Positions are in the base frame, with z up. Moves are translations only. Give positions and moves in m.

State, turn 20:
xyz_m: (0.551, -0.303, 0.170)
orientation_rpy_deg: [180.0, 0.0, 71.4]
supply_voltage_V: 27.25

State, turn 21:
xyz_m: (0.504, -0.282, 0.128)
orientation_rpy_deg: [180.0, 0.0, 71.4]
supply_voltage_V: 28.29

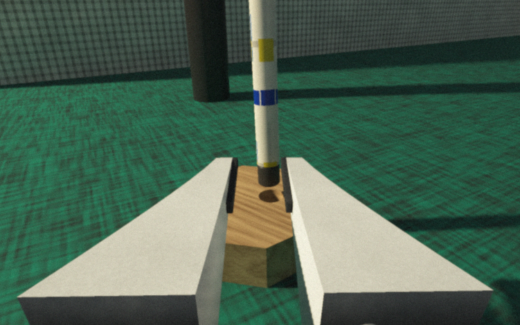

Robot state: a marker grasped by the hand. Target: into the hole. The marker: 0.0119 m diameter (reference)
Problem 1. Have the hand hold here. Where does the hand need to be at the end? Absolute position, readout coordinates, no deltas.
(0.504, -0.282, 0.128)
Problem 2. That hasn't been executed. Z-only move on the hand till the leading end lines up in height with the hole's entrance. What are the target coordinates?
(0.504, -0.282, 0.121)
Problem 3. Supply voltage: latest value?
28.29 V
